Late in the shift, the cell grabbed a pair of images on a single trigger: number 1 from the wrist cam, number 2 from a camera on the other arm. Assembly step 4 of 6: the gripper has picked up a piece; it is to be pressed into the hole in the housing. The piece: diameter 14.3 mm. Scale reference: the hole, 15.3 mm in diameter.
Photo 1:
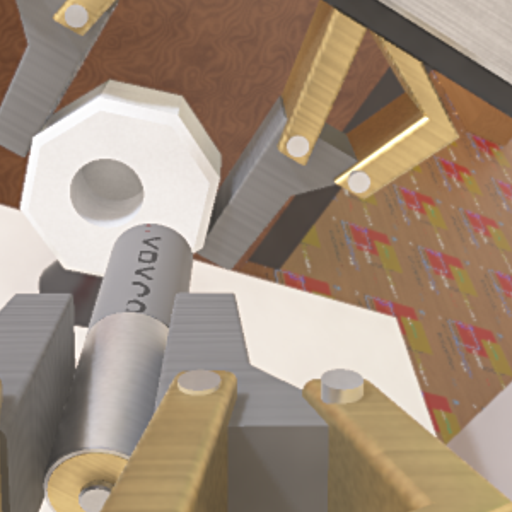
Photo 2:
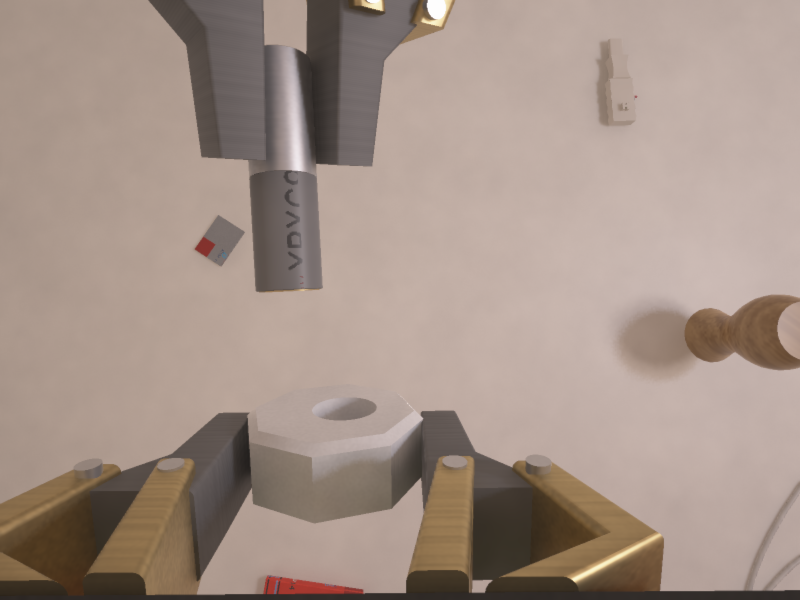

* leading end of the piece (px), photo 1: (152, 257)
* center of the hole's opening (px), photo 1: (106, 193)
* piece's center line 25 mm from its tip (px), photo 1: (131, 354)
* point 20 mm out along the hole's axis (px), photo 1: (90, 235)
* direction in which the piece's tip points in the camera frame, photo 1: [0.01, -0.39, 0.92]
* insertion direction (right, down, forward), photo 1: [-0.02, -0.26, 0.96]
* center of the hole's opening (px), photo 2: (344, 408)
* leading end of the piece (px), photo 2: (289, 291)
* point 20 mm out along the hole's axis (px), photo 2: (342, 325)
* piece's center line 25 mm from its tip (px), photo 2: (283, 175)
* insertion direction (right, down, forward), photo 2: [0.01, 0.99, 0.15]
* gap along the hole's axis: 29.1 mm
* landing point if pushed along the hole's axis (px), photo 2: (295, 418)
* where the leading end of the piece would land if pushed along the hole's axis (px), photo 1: (166, 193)
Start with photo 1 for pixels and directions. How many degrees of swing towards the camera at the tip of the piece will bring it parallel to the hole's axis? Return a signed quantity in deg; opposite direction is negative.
-8
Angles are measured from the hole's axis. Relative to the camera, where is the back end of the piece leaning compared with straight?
Away from the camera
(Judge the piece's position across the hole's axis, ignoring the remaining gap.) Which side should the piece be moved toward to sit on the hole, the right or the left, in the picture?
left
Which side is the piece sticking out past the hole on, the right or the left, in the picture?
right
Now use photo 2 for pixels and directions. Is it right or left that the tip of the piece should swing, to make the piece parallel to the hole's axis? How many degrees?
1° left
